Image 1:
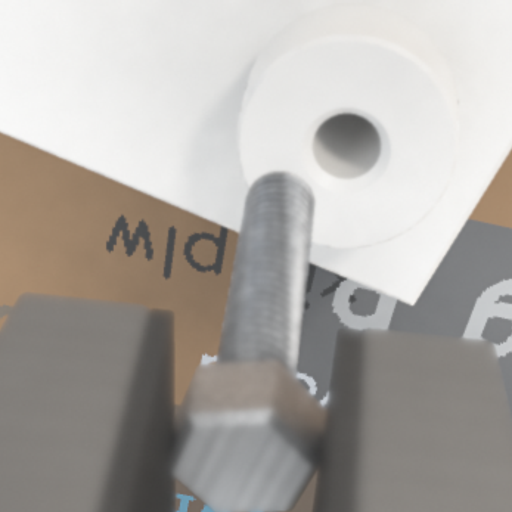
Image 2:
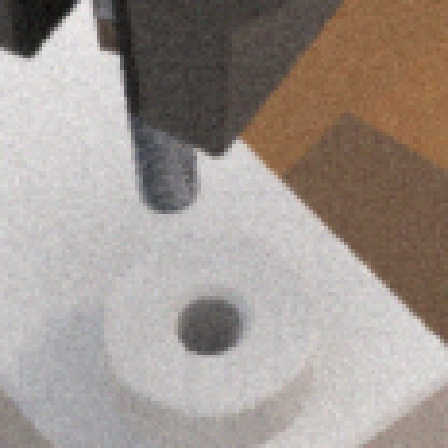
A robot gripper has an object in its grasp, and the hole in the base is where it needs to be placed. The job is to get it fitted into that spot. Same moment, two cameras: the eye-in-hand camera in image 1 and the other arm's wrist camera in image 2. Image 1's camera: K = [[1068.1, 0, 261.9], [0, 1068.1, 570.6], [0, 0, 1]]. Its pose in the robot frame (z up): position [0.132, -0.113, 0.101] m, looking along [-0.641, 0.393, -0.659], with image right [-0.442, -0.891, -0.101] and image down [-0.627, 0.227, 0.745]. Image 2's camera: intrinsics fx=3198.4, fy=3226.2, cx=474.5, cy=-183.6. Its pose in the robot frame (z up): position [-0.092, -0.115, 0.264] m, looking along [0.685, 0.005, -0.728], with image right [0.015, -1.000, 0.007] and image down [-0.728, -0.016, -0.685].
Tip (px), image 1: (280,200)
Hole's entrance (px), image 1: (346,151)
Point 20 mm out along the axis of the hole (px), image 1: (334,267)
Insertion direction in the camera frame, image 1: [0.10, -0.74, 0.66]
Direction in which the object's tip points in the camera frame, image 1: [0.09, -0.77, 0.63]
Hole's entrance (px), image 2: (208,320)
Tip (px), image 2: (169,190)
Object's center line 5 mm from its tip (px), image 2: (165,160)
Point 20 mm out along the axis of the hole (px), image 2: (197,197)
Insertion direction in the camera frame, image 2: [-0.01, 0.69, 0.73]
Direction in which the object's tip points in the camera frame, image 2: [0.00, 0.66, 0.75]
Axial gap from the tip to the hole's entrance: 14.6 mm
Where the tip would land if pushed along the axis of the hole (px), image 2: (178,279)
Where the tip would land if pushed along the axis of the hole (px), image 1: (294,121)
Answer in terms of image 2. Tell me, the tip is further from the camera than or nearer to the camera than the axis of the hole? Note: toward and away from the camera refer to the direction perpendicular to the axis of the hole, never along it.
Further
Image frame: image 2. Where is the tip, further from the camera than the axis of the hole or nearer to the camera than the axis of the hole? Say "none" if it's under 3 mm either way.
Further
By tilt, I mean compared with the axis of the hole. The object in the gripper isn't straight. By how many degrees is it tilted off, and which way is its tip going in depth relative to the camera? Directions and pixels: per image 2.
2.2°, tip away from the camera
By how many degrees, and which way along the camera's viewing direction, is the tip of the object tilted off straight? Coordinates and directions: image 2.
2.2° away from the camera
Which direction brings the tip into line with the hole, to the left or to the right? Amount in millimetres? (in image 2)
Right, 2.5 mm
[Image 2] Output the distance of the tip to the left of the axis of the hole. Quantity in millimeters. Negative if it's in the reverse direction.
2.5
